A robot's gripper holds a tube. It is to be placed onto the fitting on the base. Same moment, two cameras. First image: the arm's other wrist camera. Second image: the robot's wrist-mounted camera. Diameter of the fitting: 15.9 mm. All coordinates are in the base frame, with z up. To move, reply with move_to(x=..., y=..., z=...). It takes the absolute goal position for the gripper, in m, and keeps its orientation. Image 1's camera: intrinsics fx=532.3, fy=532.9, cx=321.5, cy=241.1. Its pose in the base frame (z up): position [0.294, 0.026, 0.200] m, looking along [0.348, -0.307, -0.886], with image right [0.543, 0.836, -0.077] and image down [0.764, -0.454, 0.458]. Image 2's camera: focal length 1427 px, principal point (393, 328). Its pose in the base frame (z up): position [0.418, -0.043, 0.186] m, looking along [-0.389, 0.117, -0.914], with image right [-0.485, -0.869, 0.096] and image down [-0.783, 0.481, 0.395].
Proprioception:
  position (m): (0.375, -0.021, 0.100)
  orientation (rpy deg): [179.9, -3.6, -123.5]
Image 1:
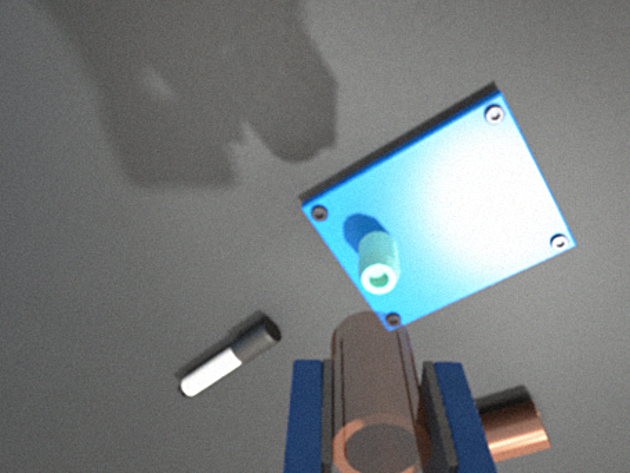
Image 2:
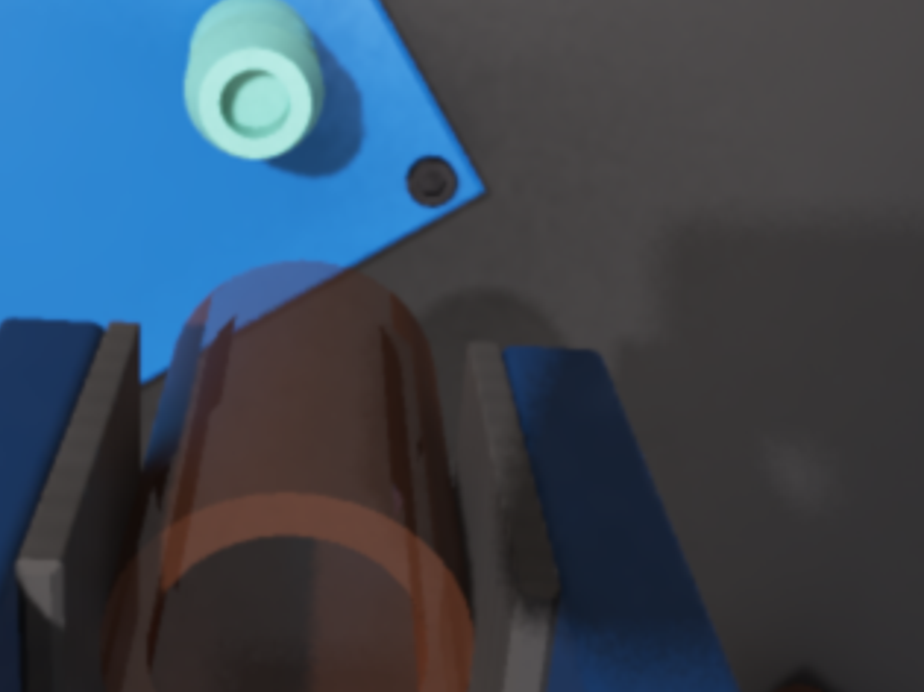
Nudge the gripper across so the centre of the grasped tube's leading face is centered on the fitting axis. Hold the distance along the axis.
move_to(x=0.386, y=-0.023, z=0.100)

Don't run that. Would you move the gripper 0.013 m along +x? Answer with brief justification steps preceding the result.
Now at (0.375, -0.021, 0.100)
Move by (0.013, 0.000, 0.000)
x: 0.375 + 0.013 = 0.388
y: -0.021 + 0.000 = -0.021
z: 0.100 + 0.000 = 0.100
Final answer: move_to(x=0.388, y=-0.021, z=0.100)

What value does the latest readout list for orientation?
[179.9, -3.6, -123.5]
